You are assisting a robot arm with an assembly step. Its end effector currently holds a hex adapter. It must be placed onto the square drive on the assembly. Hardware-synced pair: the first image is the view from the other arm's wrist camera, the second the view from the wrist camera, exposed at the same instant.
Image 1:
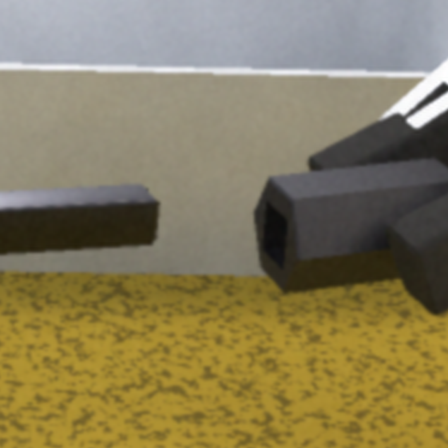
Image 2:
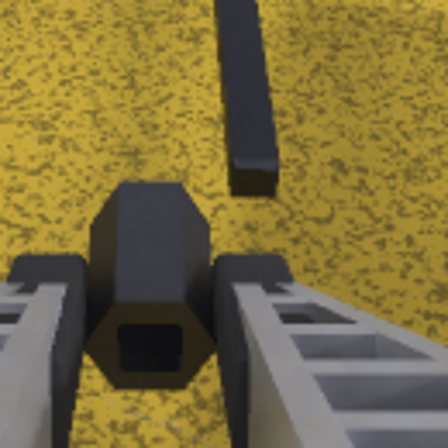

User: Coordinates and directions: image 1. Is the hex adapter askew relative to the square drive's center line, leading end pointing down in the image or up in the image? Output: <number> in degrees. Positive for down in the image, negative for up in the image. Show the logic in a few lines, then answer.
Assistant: Leading end at [274, 235]
10 mm back along its center line: [350, 226]
If it were straight, that would be at [349, 230]
The difference has a component of 4.2 px up in the image
At about 8.11 px/mm, that's 4.2 / 8.11 = 0.5 mm
Its back end leans asin(0.5 / 10) = 3° that way, so its leading end points down in the image
So: 3
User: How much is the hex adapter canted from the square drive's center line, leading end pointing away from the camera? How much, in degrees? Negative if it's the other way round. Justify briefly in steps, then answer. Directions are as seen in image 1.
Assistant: Leading end at [274, 235]
10 mm back along its center line: [350, 226]
If it were straight, that would be at [349, 230]
The difference has a component of 0.8 px towards the camera
At about 3.71 px/mm, that's 0.8 / 3.71 = 0.2 mm
Its back end leans asin(0.2 / 10) = 1° that way, so its leading end points away from the camera
So: 1
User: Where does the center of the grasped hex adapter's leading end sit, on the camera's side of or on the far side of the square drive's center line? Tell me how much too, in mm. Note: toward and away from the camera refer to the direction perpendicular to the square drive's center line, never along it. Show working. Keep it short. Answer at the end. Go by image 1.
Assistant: Image 1: leading end at [274, 235], square drive at [152, 214]
Image 2: leading end at [150, 222], square drive at [255, 183]
Let g be the gap along the axis, d the offset away from image 1's camera, and s the offset downward in image 1
s ≈ 3.6 mm
In image 1 it looks 14.8 mm out along the axis: 0.94 g - 0.34 d = 14.8
In image 2 it looks -13.2 mm across the axis (right is positive): 0.84 d - 0.54 s = -13.2
Solving: g = 10.9 mm, d = -13.4 mm
So: 13.4 mm to the camera's side
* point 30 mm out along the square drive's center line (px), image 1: [365, 201]
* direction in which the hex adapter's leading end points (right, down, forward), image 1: [-0.98, 0.13, -0.18]
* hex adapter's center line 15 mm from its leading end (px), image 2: [150, 302]
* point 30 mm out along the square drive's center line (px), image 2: [273, 350]
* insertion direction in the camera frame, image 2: [0.00, -0.59, 0.81]
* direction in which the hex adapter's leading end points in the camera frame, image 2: [0.00, -0.55, 0.84]
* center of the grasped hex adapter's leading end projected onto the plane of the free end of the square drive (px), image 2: [150, 169]
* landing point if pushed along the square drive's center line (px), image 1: [191, 240]
